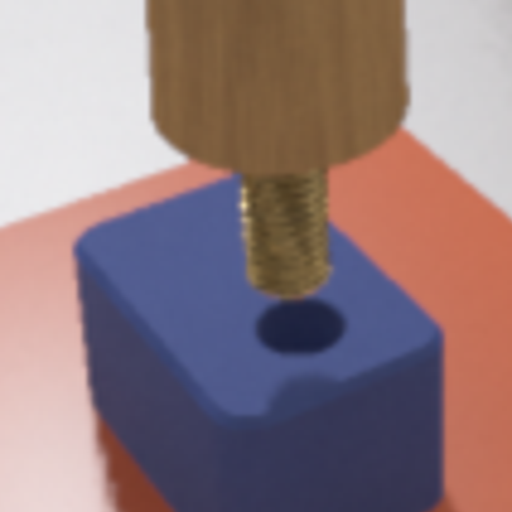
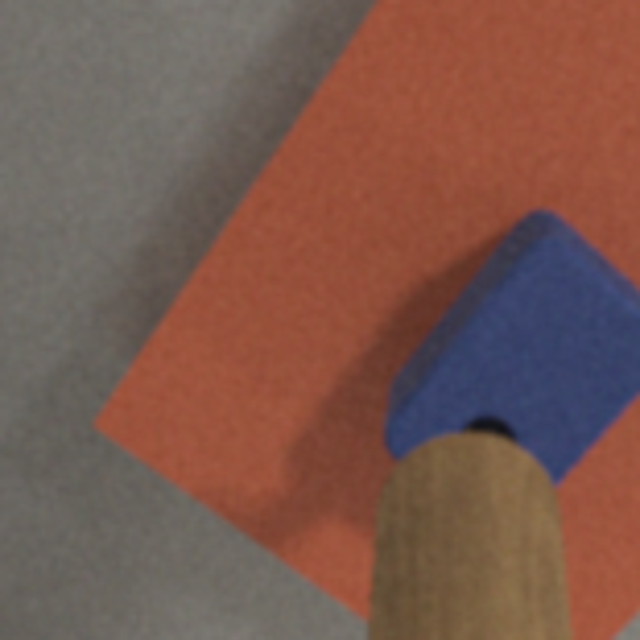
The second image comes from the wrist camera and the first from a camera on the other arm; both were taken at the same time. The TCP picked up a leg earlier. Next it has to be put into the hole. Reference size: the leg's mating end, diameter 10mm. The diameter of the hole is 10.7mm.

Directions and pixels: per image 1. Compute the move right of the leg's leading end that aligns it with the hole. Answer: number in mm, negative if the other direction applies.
1.1
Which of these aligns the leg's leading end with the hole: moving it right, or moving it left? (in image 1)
Right
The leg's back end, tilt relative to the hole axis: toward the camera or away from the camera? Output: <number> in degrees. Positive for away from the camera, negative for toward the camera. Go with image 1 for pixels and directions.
0
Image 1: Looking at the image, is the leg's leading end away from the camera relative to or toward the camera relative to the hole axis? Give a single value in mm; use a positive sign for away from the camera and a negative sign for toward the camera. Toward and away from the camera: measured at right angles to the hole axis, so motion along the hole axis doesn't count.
-3.2
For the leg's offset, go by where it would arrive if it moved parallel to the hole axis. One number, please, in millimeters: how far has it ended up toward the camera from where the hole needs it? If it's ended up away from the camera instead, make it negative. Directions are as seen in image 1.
+3.2 mm
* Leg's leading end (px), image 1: (288, 274)
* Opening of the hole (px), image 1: (300, 325)
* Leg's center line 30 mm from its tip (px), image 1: (278, 51)
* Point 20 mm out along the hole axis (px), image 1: (294, 187)
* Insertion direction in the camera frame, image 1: [0.00, 0.87, 0.48]
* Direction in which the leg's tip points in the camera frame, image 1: [0.00, 0.87, 0.48]
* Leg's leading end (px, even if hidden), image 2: (467, 468)
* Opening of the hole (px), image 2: (486, 446)
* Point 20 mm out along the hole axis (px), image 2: (488, 488)
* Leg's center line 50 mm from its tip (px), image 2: (469, 598)
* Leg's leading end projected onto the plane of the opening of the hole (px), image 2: (467, 447)
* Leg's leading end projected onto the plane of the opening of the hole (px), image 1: (292, 343)
